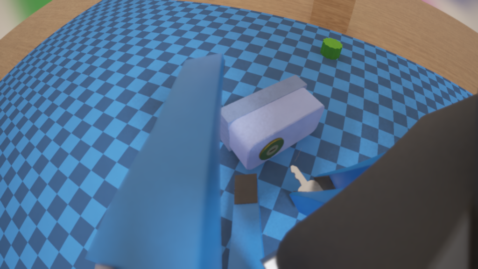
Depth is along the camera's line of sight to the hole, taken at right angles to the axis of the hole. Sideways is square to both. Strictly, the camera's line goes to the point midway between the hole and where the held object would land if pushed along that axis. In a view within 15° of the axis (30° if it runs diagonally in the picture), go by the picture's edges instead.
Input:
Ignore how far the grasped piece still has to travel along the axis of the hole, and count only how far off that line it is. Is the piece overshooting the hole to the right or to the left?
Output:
right

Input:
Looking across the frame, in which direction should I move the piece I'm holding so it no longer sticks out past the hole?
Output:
To the left.

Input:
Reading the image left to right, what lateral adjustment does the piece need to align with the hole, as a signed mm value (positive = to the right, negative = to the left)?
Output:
-3 mm

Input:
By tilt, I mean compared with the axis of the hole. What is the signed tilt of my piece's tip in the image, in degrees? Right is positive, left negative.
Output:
4.4°

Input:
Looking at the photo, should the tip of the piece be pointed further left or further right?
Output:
It should be pointed further left.

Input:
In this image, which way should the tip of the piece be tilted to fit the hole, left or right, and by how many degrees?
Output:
Left, 4.4 degrees
